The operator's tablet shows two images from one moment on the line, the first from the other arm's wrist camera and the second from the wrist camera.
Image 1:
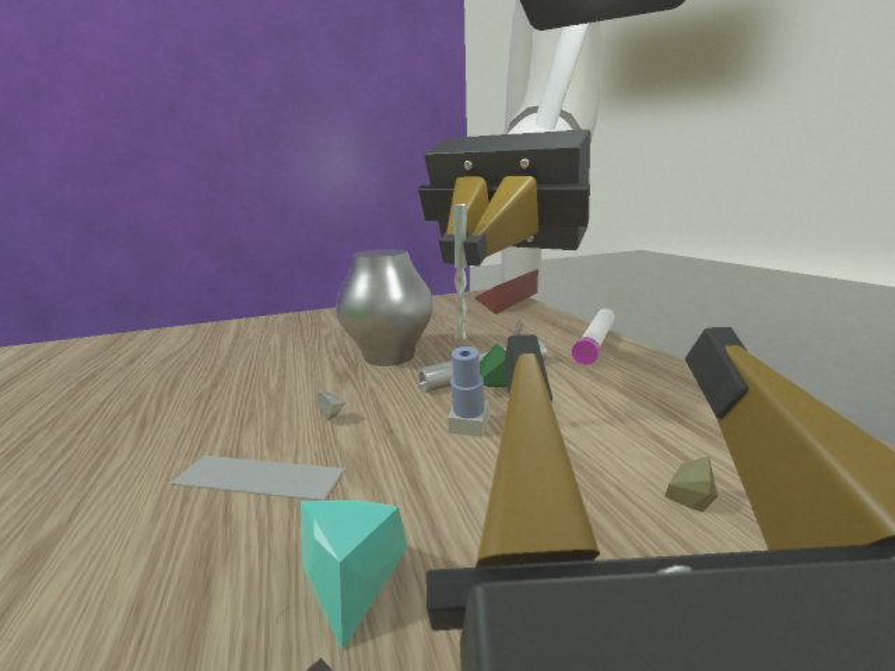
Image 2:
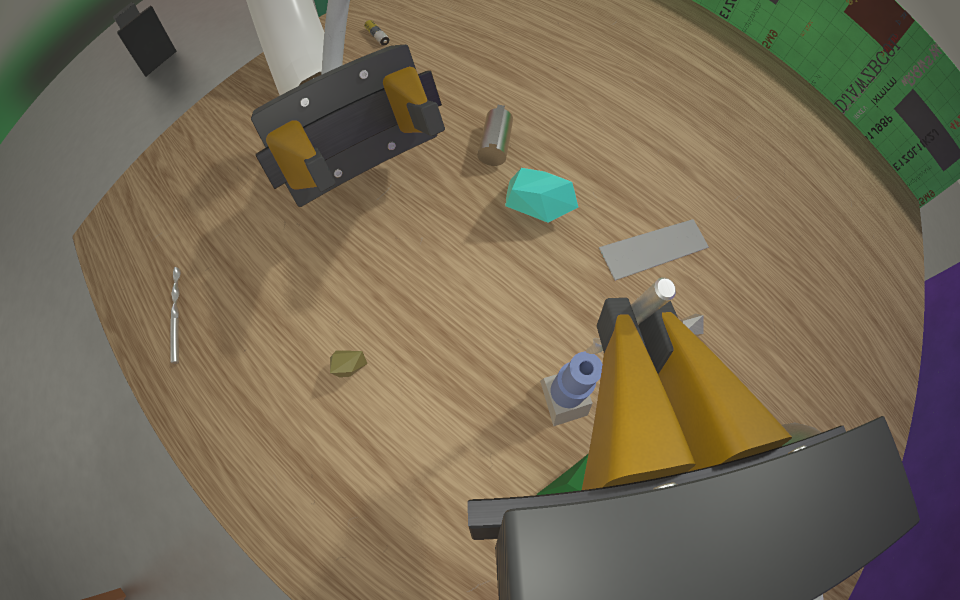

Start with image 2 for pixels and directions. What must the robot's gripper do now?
Swing the held cutter's tail end 8 degrees up in the image, pivoting on its leading end. Move the held cutter 4.3 mm down in the image. Then slide it straight in.
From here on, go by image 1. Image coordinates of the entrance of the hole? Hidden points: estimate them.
[465, 353]
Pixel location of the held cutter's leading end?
[460, 338]
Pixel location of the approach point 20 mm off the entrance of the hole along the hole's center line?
[463, 321]
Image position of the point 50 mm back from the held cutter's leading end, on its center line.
[460, 245]
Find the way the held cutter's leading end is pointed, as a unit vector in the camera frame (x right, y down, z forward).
[0.01, 0.94, 0.34]
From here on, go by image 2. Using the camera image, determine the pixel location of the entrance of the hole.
[586, 367]
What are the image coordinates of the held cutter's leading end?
[592, 349]
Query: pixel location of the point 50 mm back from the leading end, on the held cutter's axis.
[637, 312]
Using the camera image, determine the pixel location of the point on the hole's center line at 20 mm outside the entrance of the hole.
[599, 351]
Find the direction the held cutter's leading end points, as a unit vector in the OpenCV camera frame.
[-0.02, 0.33, 0.94]
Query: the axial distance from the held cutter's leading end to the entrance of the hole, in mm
11.8 mm
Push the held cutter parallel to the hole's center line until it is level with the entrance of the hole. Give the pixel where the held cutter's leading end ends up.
[585, 358]
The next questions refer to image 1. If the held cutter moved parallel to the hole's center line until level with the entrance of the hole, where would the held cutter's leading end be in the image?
[461, 356]
